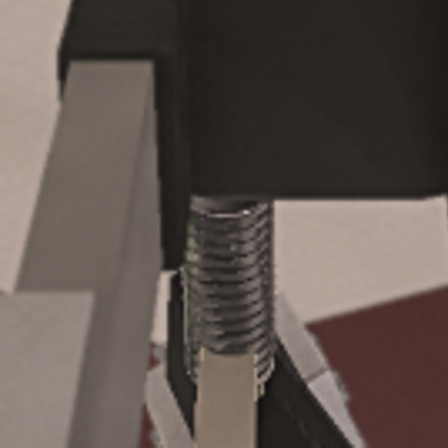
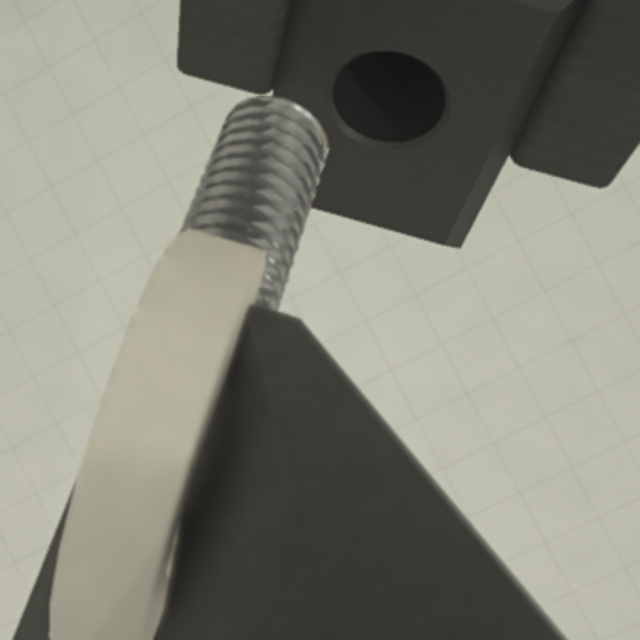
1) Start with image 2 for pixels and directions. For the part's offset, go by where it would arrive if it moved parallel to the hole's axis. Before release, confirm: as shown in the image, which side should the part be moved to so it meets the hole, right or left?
Right

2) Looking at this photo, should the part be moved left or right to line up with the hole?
It should be moved right.
